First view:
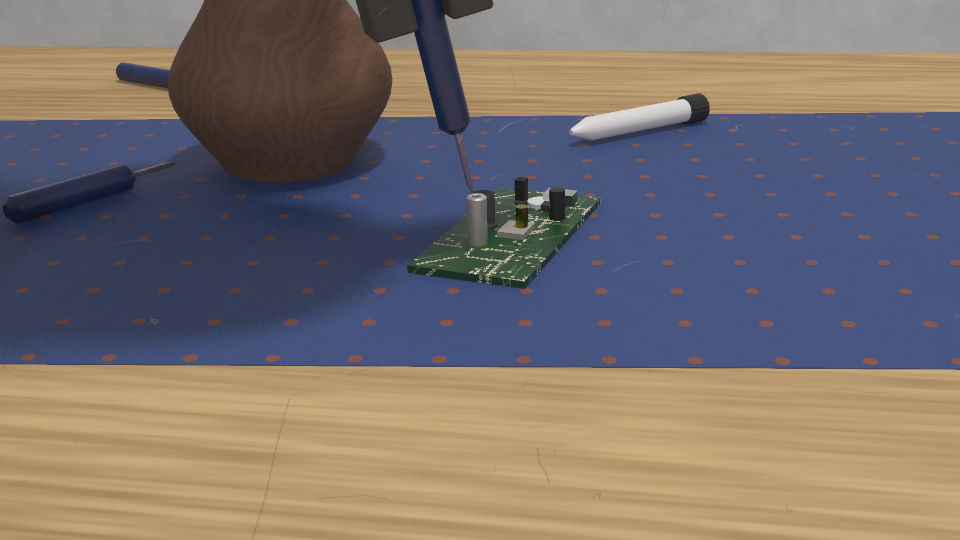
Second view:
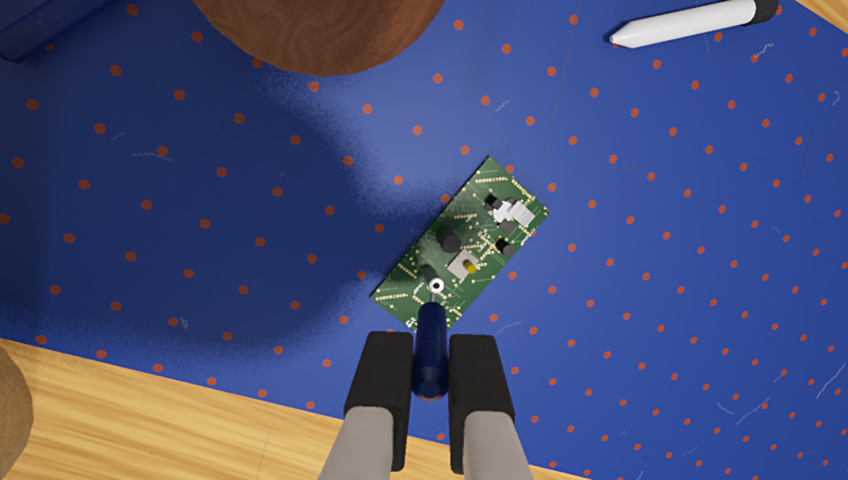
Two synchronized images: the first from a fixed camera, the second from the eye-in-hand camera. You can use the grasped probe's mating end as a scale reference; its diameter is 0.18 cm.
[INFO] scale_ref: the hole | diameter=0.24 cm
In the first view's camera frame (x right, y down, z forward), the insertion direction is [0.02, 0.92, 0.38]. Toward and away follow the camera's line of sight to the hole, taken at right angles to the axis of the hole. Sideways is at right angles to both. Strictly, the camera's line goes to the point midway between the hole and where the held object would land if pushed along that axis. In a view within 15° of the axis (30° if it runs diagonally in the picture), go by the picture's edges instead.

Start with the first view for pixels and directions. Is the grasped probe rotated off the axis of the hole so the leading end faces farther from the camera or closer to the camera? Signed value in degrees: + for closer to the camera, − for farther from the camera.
-3

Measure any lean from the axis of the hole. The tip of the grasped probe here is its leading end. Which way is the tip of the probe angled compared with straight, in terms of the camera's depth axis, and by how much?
Away from the camera, 3°

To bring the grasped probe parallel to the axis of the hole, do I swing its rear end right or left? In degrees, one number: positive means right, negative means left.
12

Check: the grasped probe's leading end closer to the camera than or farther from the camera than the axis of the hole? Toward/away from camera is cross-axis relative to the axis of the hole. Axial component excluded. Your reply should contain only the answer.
Closer

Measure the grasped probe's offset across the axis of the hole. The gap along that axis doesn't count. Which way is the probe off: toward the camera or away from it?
Toward the camera, 2.0 mm.
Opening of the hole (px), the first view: [476, 196]
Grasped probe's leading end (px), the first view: [472, 193]
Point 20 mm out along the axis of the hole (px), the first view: [474, 122]
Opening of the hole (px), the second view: [436, 285]
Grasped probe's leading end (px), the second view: [432, 291]
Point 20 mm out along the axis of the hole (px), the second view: [450, 308]
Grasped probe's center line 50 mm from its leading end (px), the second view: [430, 366]
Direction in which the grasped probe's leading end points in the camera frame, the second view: [0.03, -0.24, 0.97]
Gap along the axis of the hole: 1.4 mm
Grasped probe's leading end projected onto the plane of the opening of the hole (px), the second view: [431, 290]
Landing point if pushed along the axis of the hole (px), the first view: [472, 198]
